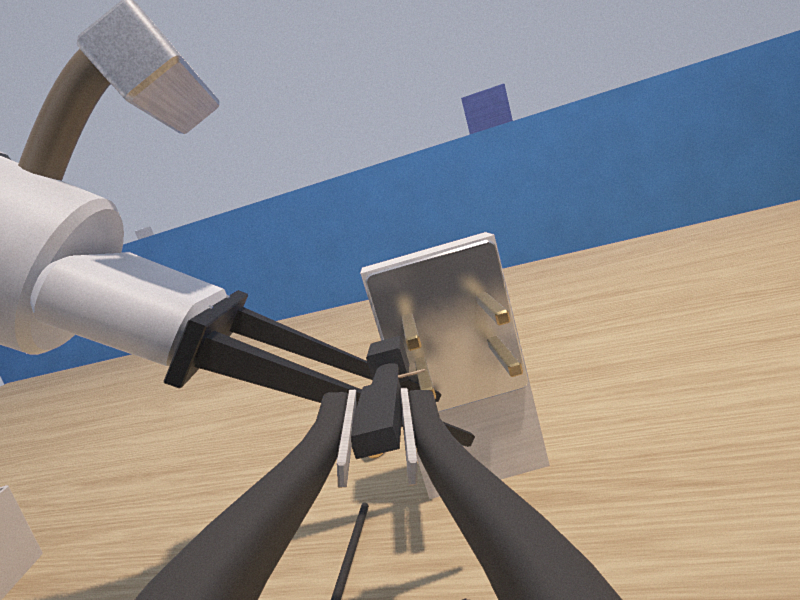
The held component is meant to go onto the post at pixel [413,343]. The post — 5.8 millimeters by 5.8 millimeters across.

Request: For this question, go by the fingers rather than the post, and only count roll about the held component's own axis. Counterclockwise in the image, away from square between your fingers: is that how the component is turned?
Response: Yes

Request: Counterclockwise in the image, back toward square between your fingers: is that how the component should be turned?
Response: No

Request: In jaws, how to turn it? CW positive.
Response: +15.3°

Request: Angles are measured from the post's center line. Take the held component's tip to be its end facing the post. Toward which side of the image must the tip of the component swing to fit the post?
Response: Left

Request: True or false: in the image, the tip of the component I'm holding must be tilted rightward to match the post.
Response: False

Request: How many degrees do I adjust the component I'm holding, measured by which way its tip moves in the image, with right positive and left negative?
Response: -4.5°

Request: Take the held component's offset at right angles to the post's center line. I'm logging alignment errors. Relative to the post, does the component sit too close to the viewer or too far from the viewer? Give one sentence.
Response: It sits too close to the viewer.

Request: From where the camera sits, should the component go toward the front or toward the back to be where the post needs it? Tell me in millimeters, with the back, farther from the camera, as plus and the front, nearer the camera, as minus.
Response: +2.3 mm

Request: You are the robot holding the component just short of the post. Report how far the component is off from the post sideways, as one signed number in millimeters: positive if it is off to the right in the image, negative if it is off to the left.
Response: -10.0 mm
